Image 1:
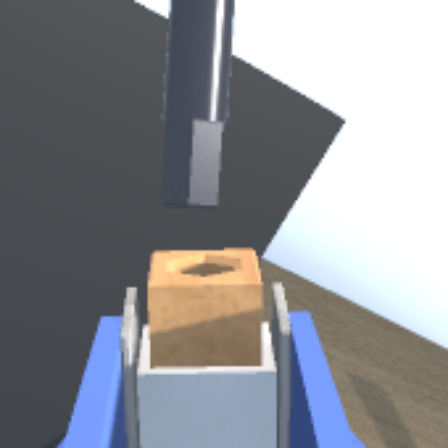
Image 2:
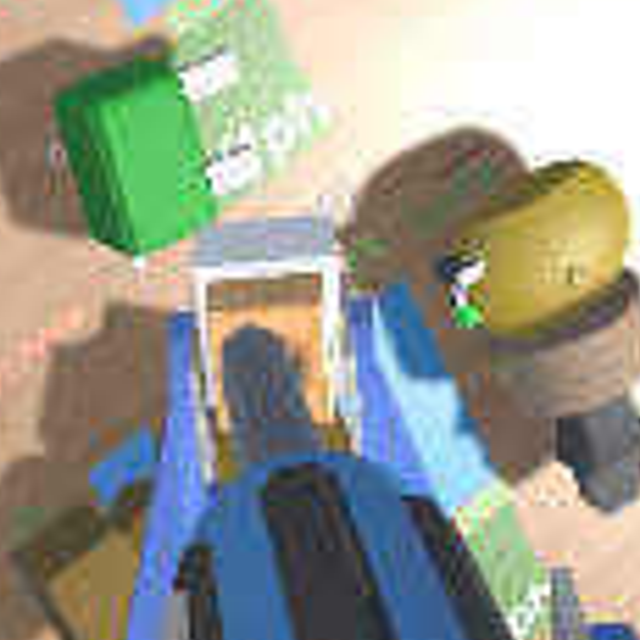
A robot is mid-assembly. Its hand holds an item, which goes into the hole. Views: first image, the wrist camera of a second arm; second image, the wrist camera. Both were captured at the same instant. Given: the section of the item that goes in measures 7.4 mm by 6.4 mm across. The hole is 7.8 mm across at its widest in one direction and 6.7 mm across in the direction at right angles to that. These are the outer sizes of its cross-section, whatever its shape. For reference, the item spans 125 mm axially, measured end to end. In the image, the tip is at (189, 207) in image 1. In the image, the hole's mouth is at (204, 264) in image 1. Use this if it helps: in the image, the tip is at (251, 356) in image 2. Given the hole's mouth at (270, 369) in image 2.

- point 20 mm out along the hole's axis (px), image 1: (199, 88)
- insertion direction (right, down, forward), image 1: [0.03, 0.89, 0.45]
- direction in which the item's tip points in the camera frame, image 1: [-0.06, 0.96, 0.28]
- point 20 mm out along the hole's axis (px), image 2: (270, 451)
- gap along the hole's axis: 5.8 mm
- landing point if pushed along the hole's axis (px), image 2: (252, 334)
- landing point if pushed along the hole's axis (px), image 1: (190, 255)
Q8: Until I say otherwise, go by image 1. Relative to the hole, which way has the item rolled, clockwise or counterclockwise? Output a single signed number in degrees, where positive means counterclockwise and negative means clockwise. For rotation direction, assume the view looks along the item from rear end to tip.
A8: -1
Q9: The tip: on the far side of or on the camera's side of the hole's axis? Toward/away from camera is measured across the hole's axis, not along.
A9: far side
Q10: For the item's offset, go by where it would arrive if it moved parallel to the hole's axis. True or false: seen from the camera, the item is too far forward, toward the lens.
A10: False
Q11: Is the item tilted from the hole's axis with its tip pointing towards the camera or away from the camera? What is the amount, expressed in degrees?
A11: towards, 11°
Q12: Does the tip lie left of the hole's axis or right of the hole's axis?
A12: left
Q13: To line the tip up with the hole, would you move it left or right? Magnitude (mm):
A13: right, 1.5 mm
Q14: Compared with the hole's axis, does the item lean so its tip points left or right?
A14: left
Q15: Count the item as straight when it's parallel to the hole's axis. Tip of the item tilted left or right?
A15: Left
